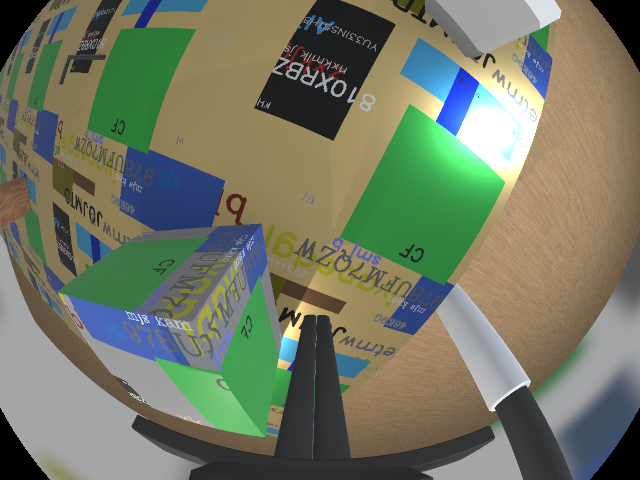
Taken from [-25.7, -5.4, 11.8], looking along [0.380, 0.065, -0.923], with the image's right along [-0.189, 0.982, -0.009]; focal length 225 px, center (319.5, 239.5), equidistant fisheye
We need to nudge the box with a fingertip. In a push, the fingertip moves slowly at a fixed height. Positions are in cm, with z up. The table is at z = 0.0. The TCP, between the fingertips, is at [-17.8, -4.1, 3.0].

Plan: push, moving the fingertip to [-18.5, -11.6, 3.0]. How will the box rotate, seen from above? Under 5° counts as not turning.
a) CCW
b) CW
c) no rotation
a

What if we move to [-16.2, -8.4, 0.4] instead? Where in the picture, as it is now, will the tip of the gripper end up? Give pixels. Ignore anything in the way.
[248, 296]

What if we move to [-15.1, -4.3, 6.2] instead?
[301, 394]
